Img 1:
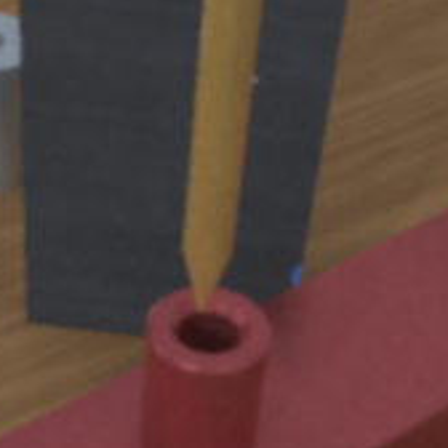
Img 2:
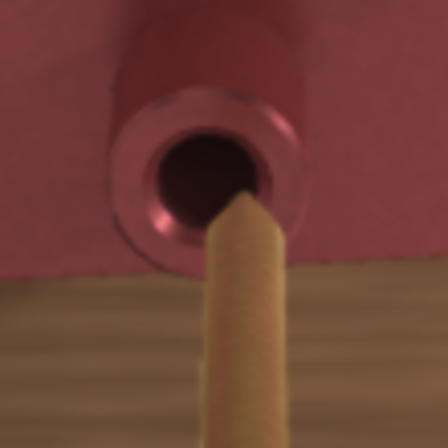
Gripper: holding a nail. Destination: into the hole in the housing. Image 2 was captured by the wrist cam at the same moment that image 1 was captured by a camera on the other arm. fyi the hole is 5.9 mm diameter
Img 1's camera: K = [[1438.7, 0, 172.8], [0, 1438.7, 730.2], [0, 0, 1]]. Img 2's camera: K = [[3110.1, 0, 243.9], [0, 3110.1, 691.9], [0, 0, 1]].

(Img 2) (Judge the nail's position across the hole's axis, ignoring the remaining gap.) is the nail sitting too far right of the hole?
yes
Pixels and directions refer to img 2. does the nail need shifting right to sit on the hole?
no
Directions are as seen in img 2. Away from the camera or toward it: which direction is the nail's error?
Toward the camera.
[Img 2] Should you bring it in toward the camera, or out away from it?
Out away from it
